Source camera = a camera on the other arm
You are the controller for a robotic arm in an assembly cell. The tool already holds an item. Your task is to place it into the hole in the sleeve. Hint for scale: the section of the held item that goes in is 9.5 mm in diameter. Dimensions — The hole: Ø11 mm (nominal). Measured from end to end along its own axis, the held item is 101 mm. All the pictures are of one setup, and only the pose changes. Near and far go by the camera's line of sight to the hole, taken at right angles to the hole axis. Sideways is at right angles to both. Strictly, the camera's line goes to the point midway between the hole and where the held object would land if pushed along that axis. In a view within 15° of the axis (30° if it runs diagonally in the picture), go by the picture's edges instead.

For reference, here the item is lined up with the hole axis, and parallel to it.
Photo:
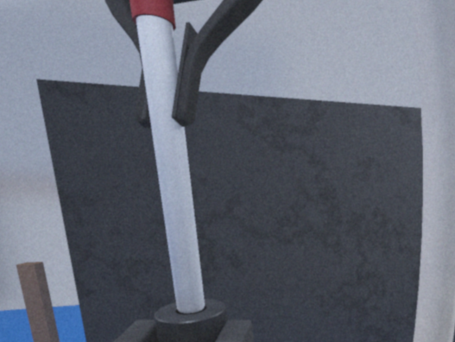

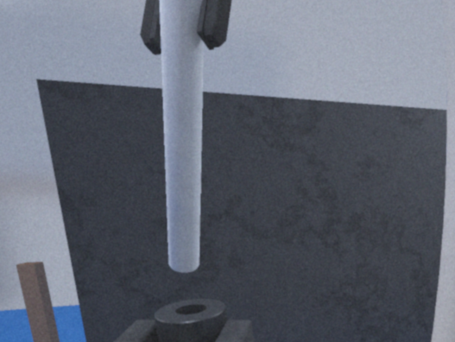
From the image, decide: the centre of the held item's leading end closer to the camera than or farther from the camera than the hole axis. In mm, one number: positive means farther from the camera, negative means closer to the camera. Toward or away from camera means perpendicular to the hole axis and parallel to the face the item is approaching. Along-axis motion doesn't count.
-4
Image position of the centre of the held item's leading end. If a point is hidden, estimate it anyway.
[184, 265]
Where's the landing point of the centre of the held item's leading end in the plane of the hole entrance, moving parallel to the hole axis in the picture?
[190, 313]

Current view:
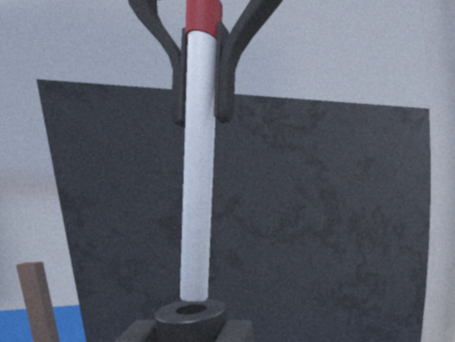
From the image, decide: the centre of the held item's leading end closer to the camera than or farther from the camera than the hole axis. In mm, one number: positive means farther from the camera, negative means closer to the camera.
2
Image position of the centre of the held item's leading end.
[193, 299]
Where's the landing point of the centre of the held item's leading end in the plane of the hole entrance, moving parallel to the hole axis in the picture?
[194, 307]

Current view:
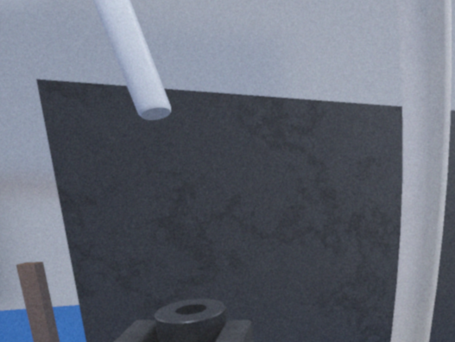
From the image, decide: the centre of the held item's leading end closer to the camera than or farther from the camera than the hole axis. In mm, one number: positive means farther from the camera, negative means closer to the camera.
-3
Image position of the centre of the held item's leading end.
[156, 113]
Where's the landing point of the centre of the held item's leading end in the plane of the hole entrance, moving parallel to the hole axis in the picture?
[183, 313]

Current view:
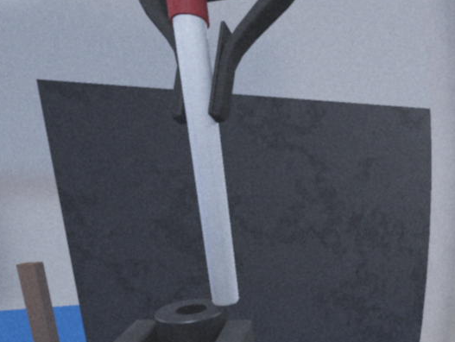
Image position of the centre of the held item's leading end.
[226, 301]
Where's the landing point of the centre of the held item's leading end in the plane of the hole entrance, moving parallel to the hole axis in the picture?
[226, 306]

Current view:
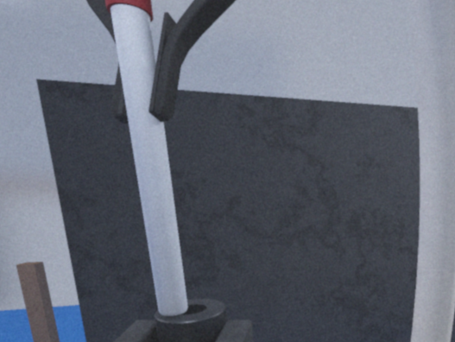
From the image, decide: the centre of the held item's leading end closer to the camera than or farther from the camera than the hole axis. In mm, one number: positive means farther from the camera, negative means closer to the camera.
-2
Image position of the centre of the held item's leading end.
[173, 311]
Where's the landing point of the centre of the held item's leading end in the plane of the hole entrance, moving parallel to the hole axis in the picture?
[174, 313]

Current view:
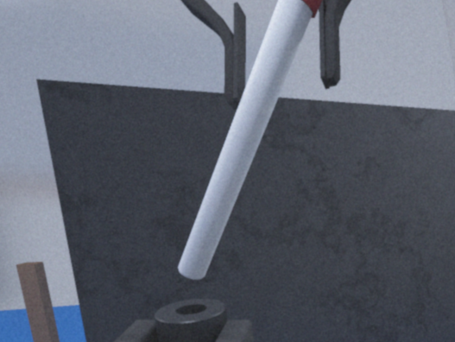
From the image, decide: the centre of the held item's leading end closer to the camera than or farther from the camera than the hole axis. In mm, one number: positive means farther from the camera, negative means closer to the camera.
2
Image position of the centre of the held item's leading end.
[191, 273]
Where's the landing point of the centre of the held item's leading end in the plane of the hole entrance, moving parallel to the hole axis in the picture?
[195, 307]

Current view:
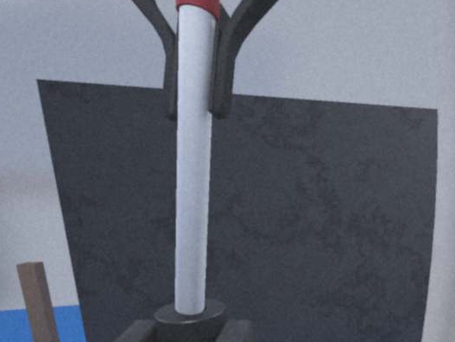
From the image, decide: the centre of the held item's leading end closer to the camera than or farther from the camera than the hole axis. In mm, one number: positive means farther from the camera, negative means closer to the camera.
-6
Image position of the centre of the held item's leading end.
[189, 310]
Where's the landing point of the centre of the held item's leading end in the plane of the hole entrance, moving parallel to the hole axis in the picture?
[190, 314]
